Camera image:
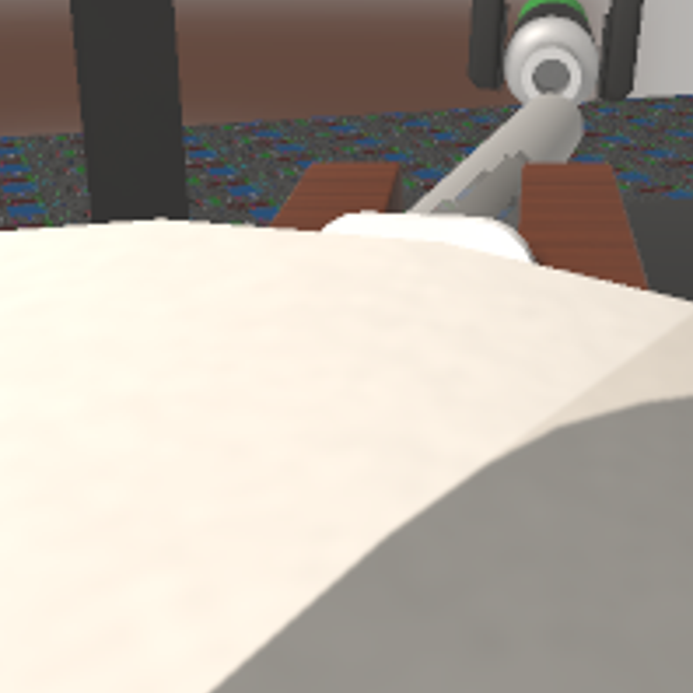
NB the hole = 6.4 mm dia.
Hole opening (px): [551, 77]
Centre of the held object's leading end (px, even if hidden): [562, 112]
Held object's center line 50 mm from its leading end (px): [506, 177]
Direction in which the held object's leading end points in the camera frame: [0.13, -0.27, 0.96]
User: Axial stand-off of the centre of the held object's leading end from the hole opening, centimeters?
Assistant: Can't tell exactly when looking along the axis: roughly 0.00 to 1.80 cm. A side view would settle it.
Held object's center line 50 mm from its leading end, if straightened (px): [565, 180]
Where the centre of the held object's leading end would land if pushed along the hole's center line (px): [562, 100]
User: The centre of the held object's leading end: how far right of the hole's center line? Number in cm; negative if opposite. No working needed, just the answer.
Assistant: 0.19
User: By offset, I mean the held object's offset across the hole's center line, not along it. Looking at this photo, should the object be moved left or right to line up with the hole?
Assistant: It should be moved left.
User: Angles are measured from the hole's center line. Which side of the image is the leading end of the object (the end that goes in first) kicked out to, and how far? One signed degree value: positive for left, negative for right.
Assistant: -8°
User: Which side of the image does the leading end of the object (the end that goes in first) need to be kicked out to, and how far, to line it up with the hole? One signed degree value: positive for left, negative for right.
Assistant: 8°
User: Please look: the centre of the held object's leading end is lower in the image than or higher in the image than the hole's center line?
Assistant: Lower
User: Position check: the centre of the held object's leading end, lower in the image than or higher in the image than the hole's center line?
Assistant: Lower
